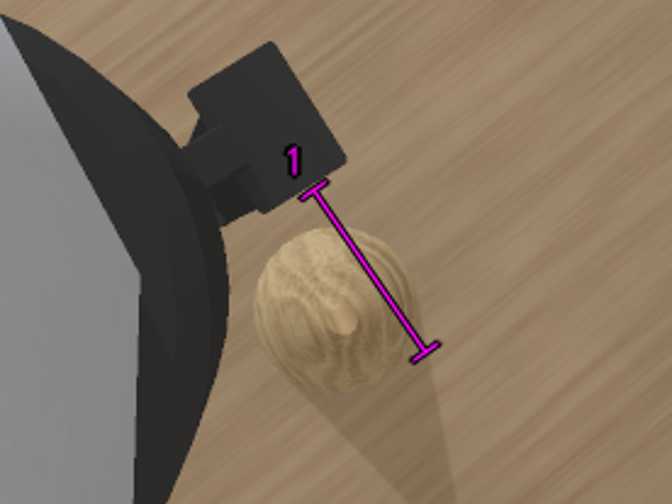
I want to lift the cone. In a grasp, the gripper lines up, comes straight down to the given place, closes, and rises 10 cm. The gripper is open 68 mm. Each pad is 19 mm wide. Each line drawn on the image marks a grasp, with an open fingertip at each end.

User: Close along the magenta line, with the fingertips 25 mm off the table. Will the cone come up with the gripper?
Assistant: No.
